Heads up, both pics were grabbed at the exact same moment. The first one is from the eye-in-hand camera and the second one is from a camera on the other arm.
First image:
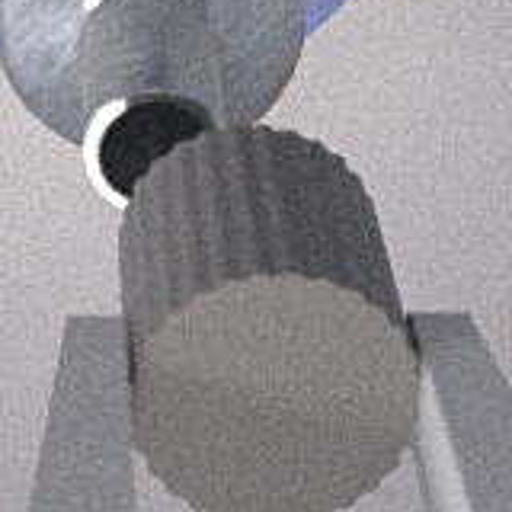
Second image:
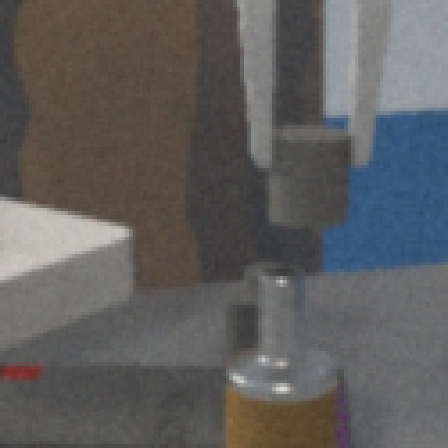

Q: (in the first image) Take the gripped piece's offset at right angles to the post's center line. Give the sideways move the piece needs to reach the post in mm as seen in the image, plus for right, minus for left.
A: -5.9 mm

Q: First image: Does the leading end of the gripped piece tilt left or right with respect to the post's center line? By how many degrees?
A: left, 1 degree

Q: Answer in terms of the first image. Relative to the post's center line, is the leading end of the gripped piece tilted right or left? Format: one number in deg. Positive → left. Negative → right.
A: 1
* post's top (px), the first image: [154, 154]
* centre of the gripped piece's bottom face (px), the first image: [248, 241]
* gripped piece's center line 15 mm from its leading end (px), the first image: [269, 369]
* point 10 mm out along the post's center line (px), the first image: [157, 225]
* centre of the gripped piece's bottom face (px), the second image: [308, 217]
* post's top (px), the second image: [280, 272]
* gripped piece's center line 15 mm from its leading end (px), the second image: [309, 150]
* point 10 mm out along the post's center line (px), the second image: [280, 229]
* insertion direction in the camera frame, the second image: [0.04, 0.96, 0.27]
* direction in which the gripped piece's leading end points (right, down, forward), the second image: [0.01, 0.96, 0.26]
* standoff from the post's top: 12.3 mm
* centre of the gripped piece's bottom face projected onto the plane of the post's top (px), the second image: [307, 271]
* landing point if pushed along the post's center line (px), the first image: [238, 152]

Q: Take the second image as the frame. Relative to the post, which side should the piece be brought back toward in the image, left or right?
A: Left

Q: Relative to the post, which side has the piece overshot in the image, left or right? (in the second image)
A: Right
